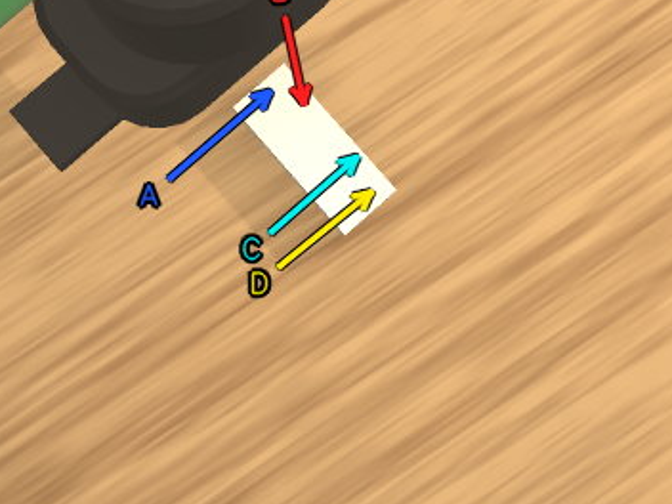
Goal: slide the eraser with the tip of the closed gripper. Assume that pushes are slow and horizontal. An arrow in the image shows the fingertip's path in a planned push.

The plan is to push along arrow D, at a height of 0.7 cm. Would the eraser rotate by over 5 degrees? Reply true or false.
true
